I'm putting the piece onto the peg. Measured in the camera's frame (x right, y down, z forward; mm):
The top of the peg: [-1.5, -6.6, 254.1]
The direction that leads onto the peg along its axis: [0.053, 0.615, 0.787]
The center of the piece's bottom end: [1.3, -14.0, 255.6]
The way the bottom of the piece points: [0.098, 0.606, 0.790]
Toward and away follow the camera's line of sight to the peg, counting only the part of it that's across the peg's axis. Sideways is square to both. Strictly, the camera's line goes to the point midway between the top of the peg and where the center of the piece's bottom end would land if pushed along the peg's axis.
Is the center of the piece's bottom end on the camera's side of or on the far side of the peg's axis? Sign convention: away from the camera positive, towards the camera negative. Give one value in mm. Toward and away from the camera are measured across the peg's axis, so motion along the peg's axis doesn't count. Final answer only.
+6.5
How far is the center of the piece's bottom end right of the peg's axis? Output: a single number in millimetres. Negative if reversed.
+3.4
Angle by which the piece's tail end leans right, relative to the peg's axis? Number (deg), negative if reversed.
-3
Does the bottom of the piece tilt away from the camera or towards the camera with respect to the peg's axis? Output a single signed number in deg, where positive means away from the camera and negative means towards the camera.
0
